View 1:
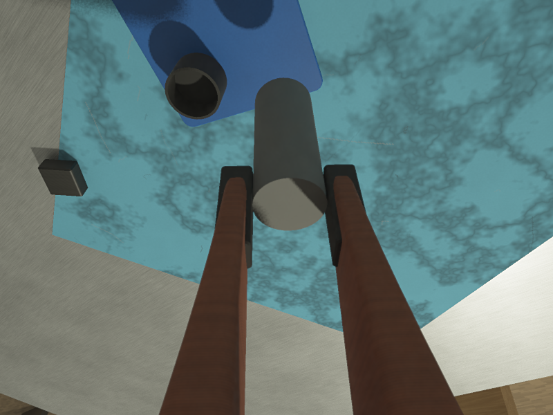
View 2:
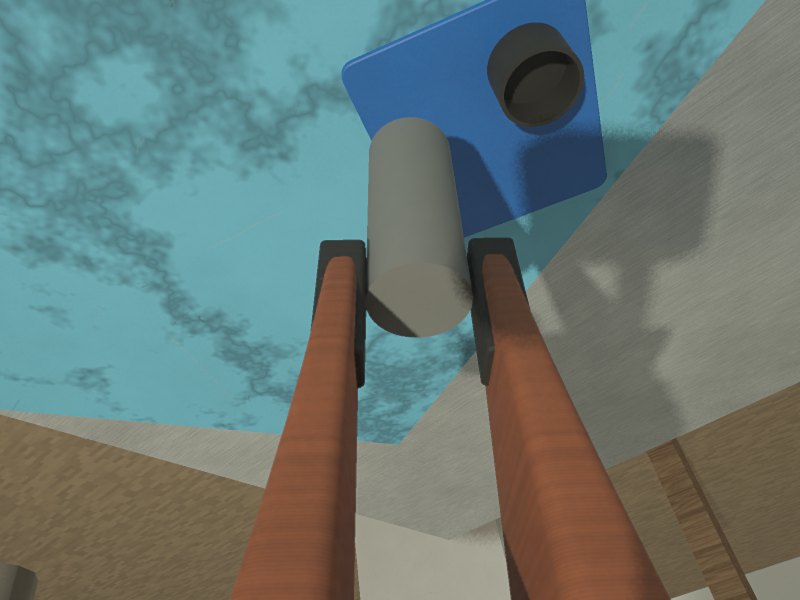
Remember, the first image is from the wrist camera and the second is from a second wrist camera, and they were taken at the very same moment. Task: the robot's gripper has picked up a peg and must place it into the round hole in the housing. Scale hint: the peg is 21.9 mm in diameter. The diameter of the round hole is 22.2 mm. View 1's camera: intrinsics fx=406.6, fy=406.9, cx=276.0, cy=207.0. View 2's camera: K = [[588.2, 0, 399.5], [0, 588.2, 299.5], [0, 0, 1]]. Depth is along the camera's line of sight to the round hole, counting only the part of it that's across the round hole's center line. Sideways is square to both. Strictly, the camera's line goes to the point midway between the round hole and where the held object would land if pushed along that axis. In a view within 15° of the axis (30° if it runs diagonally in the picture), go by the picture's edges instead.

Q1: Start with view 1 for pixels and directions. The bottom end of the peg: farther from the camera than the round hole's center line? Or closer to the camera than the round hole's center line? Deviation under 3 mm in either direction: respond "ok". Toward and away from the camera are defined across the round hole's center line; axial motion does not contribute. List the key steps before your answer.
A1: View 1: tip at (283, 103), round hole at (192, 94)
View 2: tip at (409, 154), round hole at (541, 88)
Let g be the gap along the axis, d the offset away from view 1's camera, and s the offset to the right in view 1
s ≈ 35.7 mm
In view 1 it looks -14.1 mm out along the axis: 0.53 g + 0.83 d - 0.15 s = -14.1
In view 2 it looks -5.6 mm out along the axis: 0.58 g - 0.44 d - 0.69 s = -5.6
Solving: g = 16.7 mm, d = -21.2 mm
So: Closer
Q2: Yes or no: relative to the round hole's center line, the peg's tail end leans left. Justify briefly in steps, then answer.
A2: Tip at (283, 103)
50 mm back along its center line: (288, 192)
If it were straight, that would be at (269, 186)
The difference has a component of 20.9 px right
At about 3.28 px/mm, that's 20.9 / 3.28 = 6.4 mm
Its tail end leans asin(6.4 / 50) = 7° that way, so its tip points left
So: No
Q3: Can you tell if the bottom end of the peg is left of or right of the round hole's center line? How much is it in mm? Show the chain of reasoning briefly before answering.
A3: Tip at (283, 103), round hole at (192, 94)
Gap along the axis ≈ 16.7 mm
Pushed straight in, it lands at (286, 83)
Its miss has a component of 85.0 px right
Scale that way ≈ 2.38 px/mm
Offset = 85.0 / 2.38 = 35.7 mm
So: Right, 35.7 mm
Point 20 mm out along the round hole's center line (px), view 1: (180, 118)
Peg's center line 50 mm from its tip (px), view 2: (417, 283)
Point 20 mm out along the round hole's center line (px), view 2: (564, 126)
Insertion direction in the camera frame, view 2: [-0.14, -0.74, 0.66]
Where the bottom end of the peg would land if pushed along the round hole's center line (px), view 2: (400, 121)
